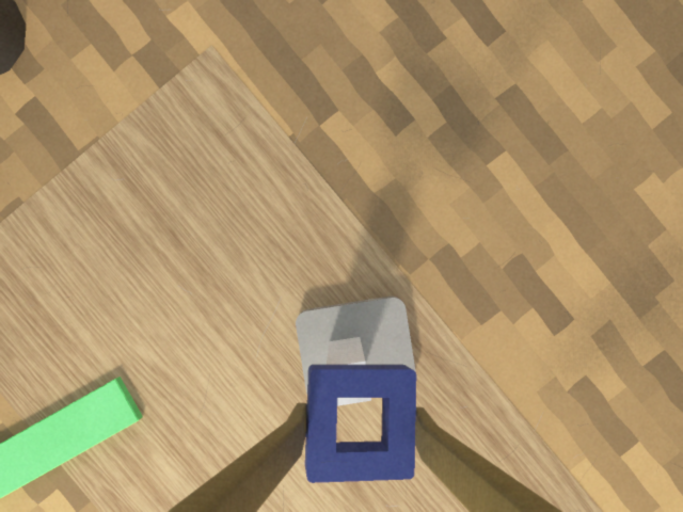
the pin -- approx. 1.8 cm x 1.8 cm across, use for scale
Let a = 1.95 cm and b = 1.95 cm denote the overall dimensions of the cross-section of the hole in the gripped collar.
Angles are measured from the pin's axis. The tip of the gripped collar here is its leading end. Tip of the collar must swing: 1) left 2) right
2
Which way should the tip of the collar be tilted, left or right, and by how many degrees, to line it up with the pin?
Right, 9 degrees
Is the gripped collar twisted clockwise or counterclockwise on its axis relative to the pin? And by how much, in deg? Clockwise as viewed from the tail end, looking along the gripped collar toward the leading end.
11 degrees clockwise
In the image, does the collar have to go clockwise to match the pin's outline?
No.
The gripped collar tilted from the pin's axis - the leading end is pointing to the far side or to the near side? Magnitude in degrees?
3 degrees to the far side
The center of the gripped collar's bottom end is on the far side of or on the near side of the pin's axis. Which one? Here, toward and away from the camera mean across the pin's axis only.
far side
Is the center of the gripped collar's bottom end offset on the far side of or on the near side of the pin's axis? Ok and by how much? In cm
0.53 cm to the far side
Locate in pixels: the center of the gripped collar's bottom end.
[357, 416]
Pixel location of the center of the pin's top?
[348, 383]
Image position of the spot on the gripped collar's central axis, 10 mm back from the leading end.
[362, 424]
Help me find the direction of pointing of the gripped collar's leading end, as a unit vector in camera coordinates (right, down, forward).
[-0.15, 0.06, 0.99]
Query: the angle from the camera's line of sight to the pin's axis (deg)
17
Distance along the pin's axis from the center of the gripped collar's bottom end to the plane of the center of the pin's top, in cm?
2.55 cm
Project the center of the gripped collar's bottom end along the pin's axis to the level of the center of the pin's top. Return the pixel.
[355, 395]
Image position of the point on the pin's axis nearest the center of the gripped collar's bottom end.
[349, 403]
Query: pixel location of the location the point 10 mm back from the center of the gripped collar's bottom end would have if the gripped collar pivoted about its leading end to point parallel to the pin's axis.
[358, 425]
